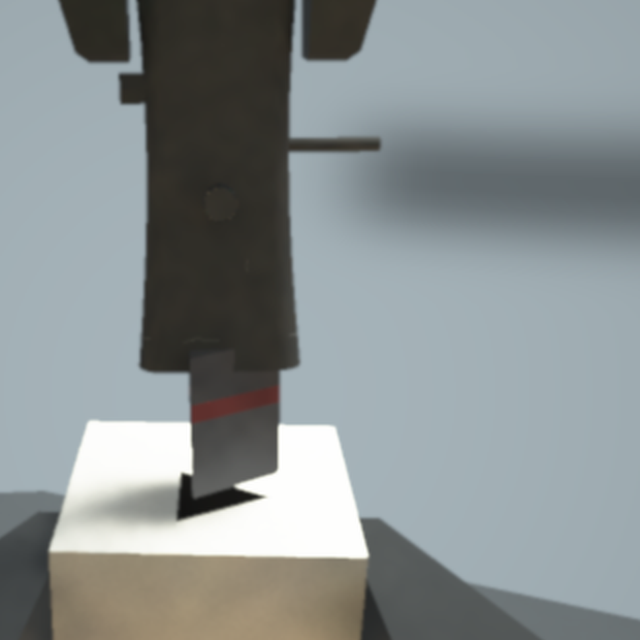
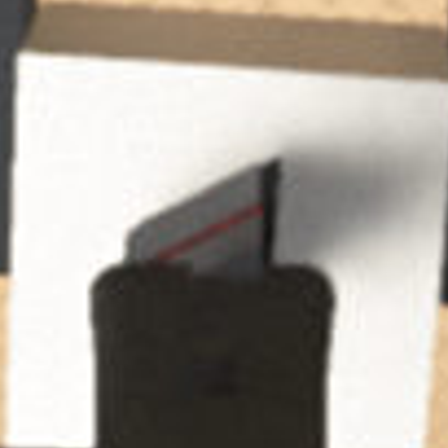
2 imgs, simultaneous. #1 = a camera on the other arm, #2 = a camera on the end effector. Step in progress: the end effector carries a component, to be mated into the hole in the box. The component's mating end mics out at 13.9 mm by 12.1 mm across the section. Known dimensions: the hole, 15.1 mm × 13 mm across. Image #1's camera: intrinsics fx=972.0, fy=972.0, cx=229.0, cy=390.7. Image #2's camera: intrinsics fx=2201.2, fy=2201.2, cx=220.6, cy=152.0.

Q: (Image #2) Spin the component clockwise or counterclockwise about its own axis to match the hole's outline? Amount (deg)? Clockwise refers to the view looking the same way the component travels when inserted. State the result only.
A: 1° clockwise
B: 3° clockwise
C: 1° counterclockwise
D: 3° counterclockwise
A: B
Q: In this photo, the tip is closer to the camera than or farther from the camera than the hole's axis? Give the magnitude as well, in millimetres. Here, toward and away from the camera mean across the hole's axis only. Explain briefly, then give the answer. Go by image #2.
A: Image #2: tip at [213, 228], hole at [230, 226]
Image #1: tip at [220, 475], hole at [209, 495]
Let g be the gap along the axis, d the offset away from image #2's camera, and s the offset to the right in image #2
s ≈ -1.6 mm
In image #2 it looks 0.3 mm out along the axis: 0.35 g + 0.94 d + 0.01 s = 0.3
In image #1 it looks 2.8 mm out along the axis: 0.88 g + 0.47 d + 0.01 s = 2.8
Solving: g = 3.8 mm, d = -1.1 mm
Answer: 1.1 mm closer
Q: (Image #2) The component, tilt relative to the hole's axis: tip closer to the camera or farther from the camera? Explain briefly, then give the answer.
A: If it were straight, the component would be seen about 21° from end-on
It's seen about 22° from end-on
Its back end leans 22 - 21 = 1° farther from the camera, so its tip points closer to the camera
Answer: closer
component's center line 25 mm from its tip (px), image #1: [219, 299]
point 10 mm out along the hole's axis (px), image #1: [210, 430]
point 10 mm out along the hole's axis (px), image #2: [227, 266]
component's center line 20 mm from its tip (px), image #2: [212, 320]
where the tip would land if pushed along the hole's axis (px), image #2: [214, 214]
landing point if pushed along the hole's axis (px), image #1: [220, 499]
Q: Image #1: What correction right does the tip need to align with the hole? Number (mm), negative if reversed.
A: -1.5
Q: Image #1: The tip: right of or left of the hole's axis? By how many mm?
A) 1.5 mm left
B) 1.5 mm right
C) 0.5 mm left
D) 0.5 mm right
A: B
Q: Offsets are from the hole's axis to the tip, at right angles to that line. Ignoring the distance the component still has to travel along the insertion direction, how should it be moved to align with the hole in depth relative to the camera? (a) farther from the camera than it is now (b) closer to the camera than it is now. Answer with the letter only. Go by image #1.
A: a
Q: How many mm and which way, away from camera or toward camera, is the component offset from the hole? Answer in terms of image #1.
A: 1.1 mm toward the camera.
